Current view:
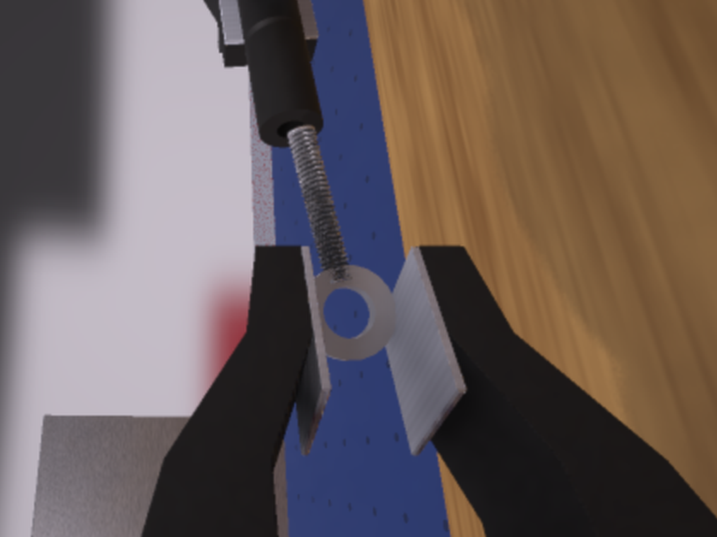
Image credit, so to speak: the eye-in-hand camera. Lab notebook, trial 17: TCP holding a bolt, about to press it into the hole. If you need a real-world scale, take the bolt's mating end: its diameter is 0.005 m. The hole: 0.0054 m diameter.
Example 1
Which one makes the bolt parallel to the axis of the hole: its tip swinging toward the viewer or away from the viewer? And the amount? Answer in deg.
away, 13°
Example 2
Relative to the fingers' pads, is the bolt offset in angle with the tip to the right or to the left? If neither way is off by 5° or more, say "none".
left
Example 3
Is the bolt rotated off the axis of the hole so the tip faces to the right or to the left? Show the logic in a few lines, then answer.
Tip at (300, 131)
30 mm back along its center line: (343, 299)
If it were straight, that would be at (332, 294)
The difference has a component of 10.3 px to the right
At about 6.43 px/mm, that's 10.3 / 6.43 = 1.6 mm
Its back end leans asin(1.6 / 30) = 3° that way, so its tip points to the left
Answer: left
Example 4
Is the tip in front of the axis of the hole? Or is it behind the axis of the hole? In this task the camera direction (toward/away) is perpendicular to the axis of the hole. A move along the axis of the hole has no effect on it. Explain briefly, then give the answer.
Tip at (300, 131), hole at (291, 129)
Gap along the axis ≈ 4.2 mm
Pushed straight in, it lands at (296, 111)
Its miss has a component of 16.2 px toward the viewer
Scale that way ≈ 3.16 px/mm
Offset = 16.2 / 3.16 = 5.1 mm
Answer: in front
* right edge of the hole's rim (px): (305, 126)
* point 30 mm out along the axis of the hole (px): (319, 280)
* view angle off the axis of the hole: 57°
